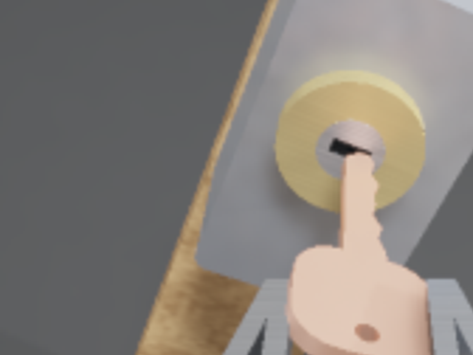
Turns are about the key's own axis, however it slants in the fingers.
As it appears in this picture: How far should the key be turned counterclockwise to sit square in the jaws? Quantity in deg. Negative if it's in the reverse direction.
19

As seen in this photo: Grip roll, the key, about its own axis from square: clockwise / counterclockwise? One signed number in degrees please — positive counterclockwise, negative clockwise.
-19

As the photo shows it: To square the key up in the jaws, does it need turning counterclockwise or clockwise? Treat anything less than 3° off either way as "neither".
Counterclockwise
